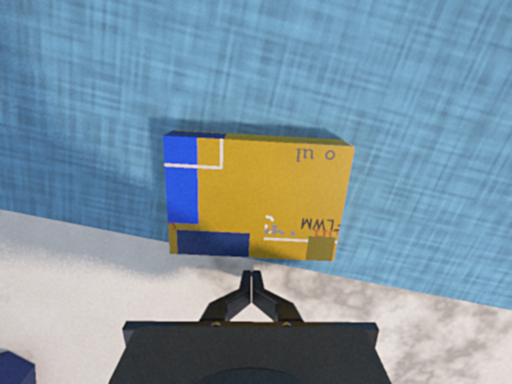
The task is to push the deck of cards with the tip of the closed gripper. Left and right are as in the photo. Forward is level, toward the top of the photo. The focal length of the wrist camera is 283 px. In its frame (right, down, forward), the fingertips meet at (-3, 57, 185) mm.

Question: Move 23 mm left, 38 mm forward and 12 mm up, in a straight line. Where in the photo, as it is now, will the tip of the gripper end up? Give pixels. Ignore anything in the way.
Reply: (210, 236)

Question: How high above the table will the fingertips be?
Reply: 19 mm

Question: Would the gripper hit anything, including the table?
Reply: Yes

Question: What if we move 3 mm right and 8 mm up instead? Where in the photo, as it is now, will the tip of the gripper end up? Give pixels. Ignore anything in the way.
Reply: (256, 286)

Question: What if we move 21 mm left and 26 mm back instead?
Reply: (221, 310)

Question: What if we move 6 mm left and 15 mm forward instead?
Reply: (242, 259)
